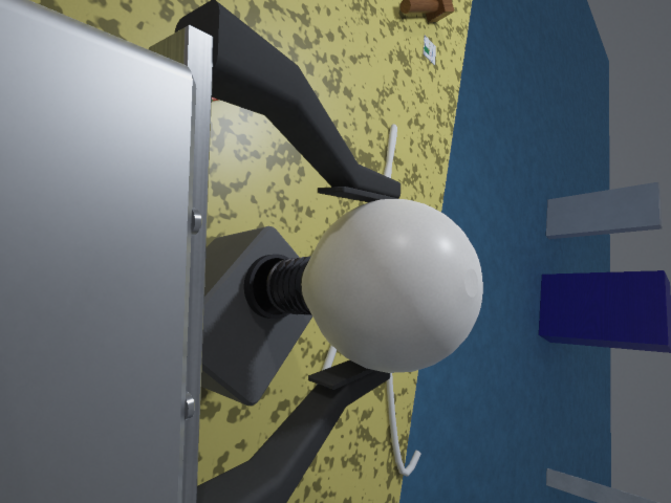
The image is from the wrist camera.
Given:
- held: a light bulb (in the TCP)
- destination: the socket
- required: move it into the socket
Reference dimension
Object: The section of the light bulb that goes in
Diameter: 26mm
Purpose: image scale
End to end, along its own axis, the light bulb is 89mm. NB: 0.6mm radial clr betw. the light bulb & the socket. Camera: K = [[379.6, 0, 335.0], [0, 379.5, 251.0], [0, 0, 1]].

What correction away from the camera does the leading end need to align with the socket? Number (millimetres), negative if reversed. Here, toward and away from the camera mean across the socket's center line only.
0
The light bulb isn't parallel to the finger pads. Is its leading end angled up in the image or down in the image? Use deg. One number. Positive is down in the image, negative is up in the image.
7.9
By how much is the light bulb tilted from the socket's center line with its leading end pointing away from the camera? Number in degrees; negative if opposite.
0.0
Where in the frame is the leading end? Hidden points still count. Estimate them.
(288, 285)
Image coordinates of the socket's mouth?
(277, 286)
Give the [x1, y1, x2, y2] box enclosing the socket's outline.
[252, 258, 300, 314]
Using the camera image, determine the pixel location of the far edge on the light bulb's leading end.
(308, 285)
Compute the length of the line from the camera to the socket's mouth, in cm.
18.5 cm
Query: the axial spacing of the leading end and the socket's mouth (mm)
9
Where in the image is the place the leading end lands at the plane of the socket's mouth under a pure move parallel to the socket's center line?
(277, 286)
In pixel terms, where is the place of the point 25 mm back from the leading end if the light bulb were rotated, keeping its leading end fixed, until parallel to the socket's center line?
(324, 285)
